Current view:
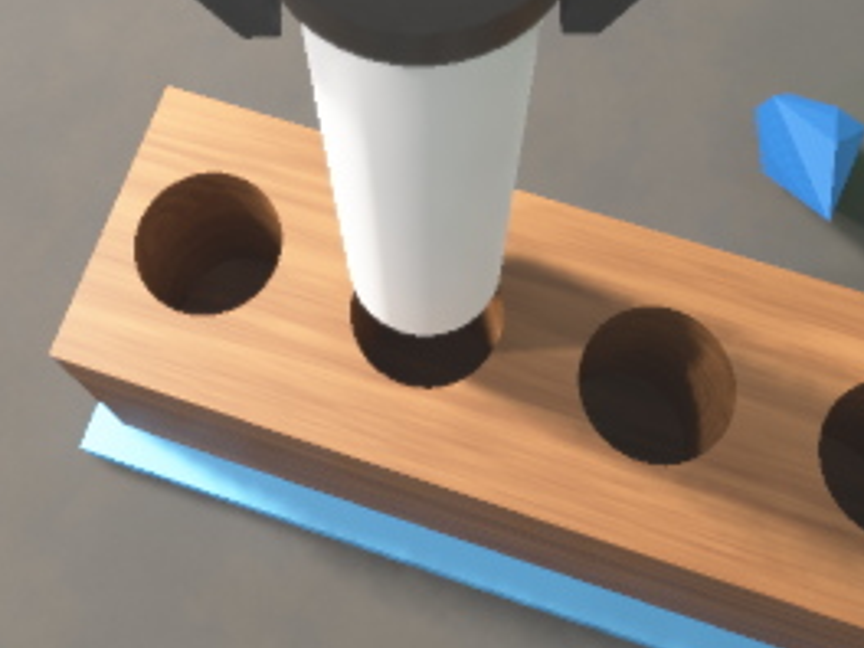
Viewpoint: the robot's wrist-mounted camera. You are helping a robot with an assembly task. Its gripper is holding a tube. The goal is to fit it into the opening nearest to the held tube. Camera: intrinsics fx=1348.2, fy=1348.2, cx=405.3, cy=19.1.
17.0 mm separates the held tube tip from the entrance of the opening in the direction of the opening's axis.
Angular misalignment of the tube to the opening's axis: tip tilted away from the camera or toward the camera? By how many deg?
away, 1°
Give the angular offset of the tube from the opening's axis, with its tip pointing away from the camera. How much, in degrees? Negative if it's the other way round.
1
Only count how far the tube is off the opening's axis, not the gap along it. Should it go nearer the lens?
Yes
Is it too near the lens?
No
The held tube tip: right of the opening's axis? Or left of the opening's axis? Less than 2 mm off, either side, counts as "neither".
neither
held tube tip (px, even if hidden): [425, 261]
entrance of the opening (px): [426, 311]
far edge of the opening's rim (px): [425, 237]
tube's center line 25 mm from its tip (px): [424, 216]
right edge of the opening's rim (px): [503, 310]
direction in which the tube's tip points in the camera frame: [0.02, 0.44, 0.90]
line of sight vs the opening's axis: 15°
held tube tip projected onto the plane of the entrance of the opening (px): [425, 288]
